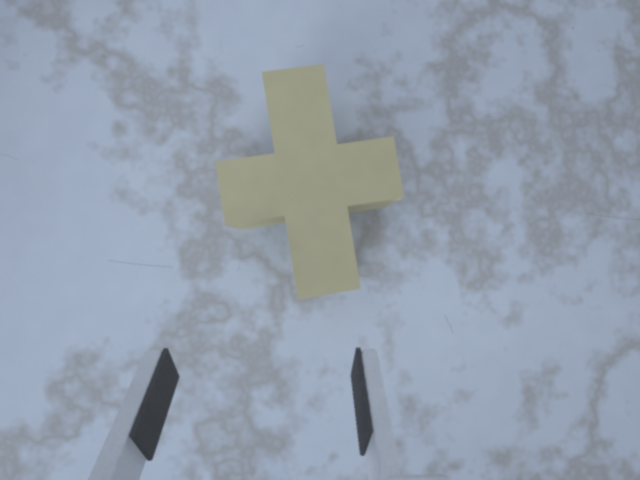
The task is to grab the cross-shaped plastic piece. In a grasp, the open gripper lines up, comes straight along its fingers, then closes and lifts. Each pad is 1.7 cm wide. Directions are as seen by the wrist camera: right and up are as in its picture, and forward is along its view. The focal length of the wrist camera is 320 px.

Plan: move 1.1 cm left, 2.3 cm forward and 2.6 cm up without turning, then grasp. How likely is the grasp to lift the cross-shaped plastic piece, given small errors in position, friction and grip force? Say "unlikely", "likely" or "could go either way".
unlikely

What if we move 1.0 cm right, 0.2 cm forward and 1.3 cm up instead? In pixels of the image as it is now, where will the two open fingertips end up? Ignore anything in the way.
[206, 322] and [380, 322]
